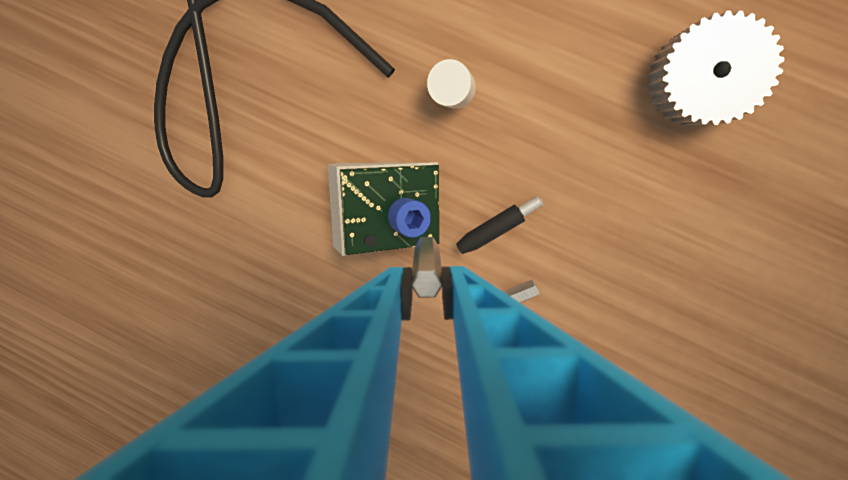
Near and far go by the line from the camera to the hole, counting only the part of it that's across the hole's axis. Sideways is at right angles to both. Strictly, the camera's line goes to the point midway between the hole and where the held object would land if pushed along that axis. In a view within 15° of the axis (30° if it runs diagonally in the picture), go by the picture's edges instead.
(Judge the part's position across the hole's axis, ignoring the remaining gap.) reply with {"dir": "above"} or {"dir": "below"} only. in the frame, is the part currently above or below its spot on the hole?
{"dir": "below"}
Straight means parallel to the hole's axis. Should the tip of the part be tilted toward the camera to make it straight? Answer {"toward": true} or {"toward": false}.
{"toward": true}
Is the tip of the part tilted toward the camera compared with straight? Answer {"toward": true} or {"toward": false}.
{"toward": false}
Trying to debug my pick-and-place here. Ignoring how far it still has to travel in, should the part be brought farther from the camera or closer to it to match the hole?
Farther
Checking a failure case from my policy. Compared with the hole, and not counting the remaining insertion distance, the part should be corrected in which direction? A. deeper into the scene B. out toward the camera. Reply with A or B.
A
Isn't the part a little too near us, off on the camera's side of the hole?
Yes
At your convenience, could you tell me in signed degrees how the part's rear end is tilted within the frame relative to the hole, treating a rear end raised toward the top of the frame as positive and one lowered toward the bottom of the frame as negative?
-11°
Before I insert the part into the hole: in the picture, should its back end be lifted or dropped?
Lifted
